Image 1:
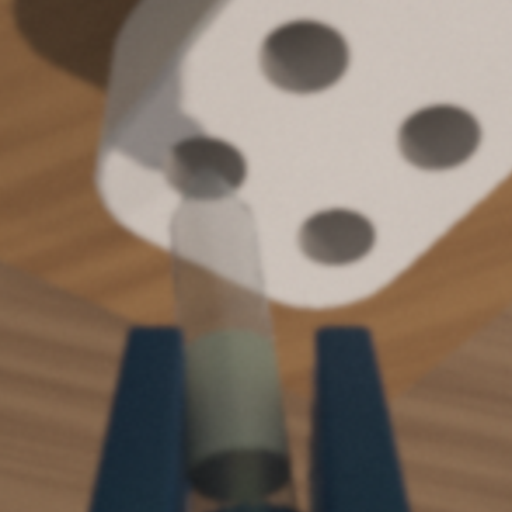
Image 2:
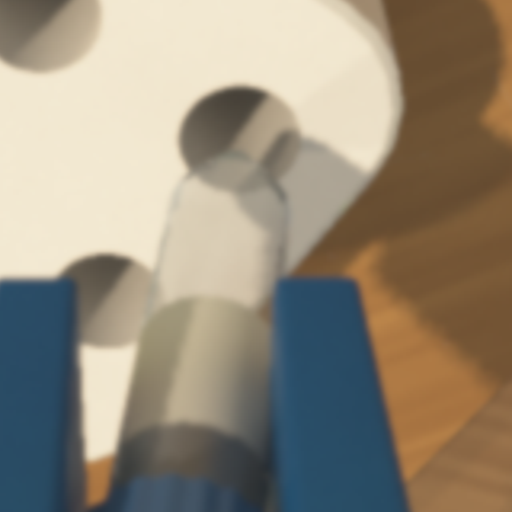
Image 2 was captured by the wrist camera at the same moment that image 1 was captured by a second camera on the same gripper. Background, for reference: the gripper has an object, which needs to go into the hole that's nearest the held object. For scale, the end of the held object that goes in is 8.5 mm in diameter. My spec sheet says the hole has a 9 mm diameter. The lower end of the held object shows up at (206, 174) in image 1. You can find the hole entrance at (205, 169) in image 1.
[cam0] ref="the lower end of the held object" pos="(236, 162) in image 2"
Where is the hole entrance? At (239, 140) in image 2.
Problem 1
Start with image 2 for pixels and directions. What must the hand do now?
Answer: Tilt the object's back end 5.6° to the right and 2.3° away from the viewer, pivoting on its tip. Shift the object 0.8 mm toward the viewer. Then slide it straight in.
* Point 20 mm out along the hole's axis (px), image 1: (199, 307)
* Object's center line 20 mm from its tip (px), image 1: (223, 320)
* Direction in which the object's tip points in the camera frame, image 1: [-0.10, -0.73, 0.68]
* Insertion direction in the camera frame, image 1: [0.00, -0.71, 0.70]
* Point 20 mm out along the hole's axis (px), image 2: (249, 294)
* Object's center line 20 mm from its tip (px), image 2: (214, 312)
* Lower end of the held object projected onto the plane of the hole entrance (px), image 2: (236, 150)
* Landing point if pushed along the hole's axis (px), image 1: (207, 163)
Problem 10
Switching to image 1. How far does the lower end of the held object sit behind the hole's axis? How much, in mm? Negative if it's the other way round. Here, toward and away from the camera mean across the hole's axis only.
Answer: -0.8
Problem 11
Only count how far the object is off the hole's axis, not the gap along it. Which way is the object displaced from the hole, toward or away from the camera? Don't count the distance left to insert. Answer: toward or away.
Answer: toward
